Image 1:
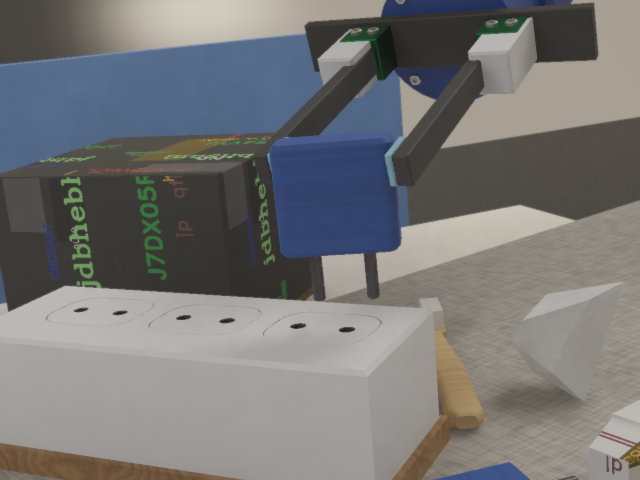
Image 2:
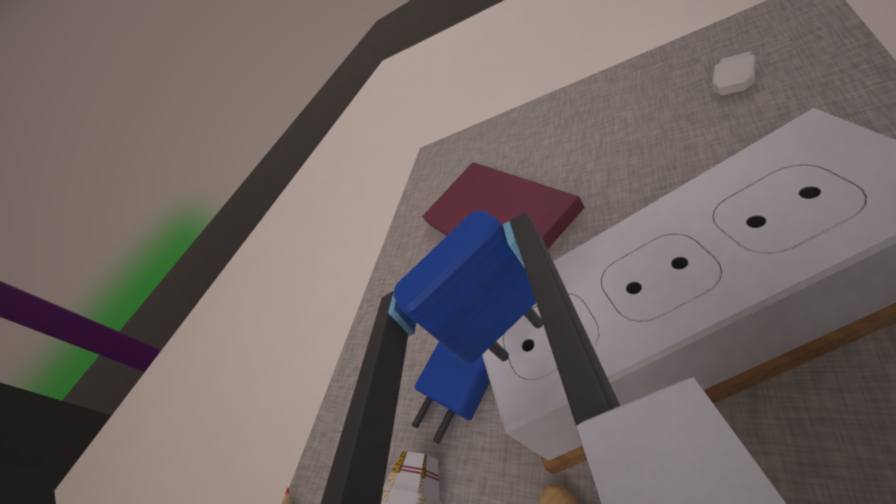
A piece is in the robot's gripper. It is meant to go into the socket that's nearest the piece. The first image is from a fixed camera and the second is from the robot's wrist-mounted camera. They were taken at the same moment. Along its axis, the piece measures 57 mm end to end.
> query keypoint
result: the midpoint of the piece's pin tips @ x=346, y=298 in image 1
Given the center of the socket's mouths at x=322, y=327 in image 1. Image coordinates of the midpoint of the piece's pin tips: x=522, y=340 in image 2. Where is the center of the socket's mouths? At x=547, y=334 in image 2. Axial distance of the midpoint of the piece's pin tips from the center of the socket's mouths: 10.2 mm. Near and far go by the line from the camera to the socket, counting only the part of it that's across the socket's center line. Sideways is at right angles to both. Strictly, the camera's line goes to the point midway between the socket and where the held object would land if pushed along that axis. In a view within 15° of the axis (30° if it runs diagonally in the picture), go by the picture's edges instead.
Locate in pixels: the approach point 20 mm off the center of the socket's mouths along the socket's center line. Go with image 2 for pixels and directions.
x=527, y=311
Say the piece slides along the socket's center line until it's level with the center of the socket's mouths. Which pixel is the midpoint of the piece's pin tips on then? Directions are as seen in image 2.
x=532, y=351
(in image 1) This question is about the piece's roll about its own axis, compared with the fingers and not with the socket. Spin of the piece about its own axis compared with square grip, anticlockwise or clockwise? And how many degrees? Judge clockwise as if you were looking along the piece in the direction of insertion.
21° anticlockwise
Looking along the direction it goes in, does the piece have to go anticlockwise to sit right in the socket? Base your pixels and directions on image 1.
No
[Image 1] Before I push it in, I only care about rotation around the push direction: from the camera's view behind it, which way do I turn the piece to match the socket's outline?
Clockwise
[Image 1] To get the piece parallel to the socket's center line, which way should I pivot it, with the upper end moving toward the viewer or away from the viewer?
Away
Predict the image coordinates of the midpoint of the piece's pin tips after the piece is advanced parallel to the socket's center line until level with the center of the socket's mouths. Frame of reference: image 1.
x=349, y=326
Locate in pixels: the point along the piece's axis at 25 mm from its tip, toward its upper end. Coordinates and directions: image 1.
x=340, y=230
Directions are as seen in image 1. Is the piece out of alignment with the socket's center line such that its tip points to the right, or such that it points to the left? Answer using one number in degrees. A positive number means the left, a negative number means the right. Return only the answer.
-1
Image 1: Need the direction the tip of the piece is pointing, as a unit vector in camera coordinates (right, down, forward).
[0.10, 0.95, 0.29]
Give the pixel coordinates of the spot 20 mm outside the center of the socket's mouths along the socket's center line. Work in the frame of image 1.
x=317, y=273
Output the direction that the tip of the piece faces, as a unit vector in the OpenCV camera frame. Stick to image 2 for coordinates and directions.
[0.56, 0.60, 0.58]
